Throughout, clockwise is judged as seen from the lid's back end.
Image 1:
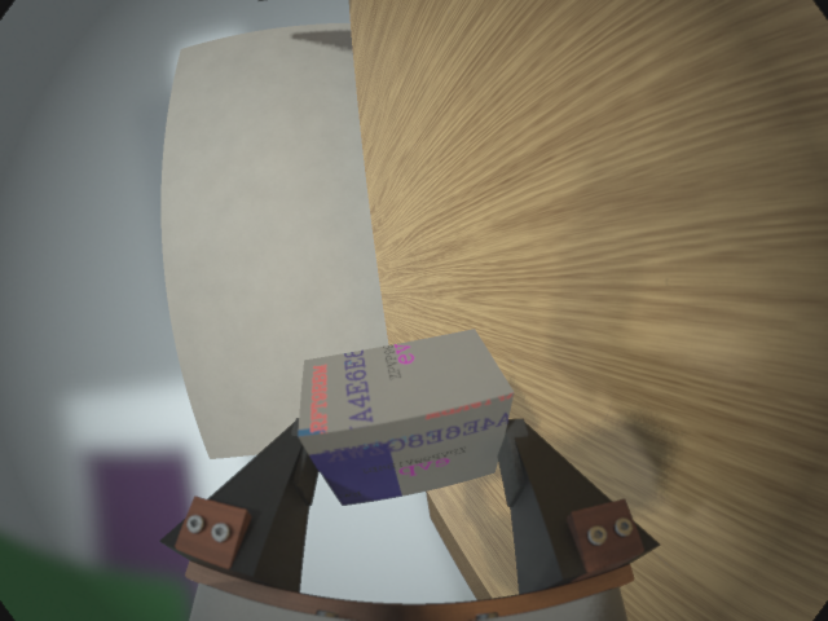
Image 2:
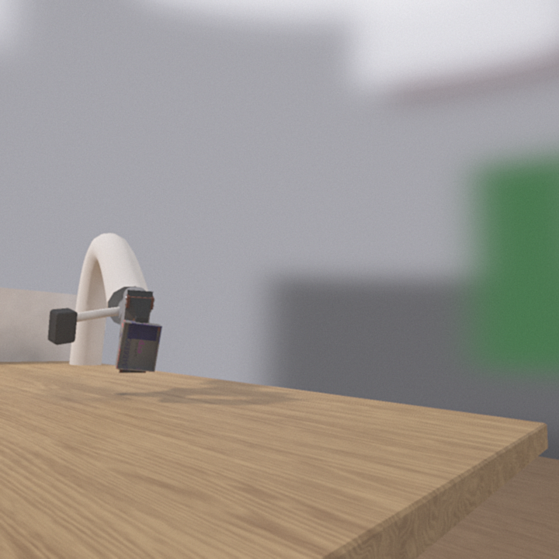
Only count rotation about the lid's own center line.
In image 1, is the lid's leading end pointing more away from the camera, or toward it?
Away

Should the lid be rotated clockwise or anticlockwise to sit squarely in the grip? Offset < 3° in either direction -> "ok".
Clockwise

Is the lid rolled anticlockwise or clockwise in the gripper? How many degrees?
Anticlockwise, 4°
